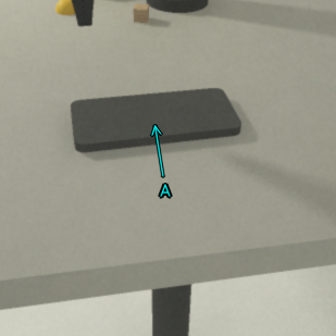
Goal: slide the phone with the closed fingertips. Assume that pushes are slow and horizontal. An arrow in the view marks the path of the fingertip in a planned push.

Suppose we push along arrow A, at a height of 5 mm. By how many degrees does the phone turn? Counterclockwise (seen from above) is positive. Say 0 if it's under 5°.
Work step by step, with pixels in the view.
The push goes from [163, 176] to [155, 126].
In the view, it goes mostly up.
The center of mass is at [154, 117].
The push's line passes through the center of mass.
Pushing up, through the center of mass, slides it with almost no turn.
Answer: 0
